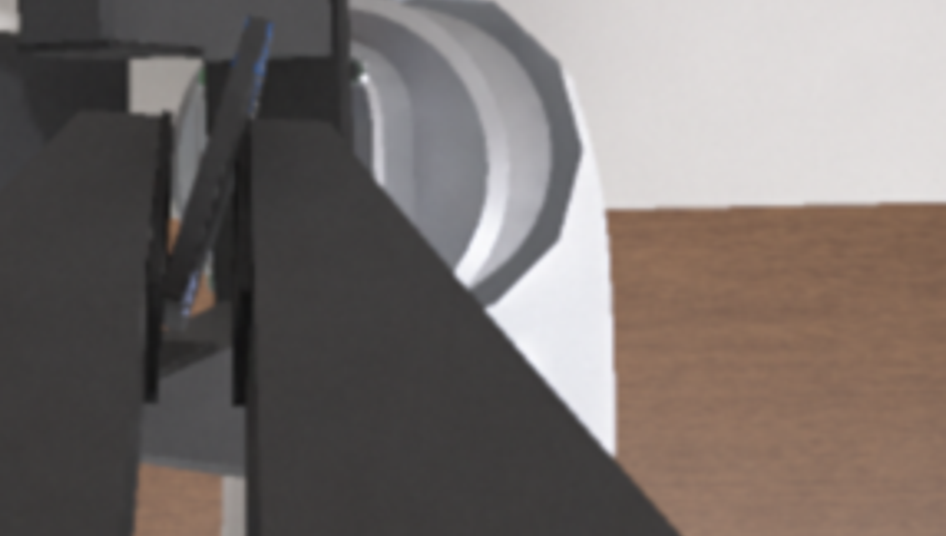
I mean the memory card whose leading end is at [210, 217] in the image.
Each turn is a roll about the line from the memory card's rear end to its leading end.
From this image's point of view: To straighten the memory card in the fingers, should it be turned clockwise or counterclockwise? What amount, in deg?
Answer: counterclockwise, 16°
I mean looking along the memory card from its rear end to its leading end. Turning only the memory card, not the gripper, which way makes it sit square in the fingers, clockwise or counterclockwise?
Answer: counterclockwise
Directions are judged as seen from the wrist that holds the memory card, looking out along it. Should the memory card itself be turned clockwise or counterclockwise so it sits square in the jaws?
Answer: counterclockwise
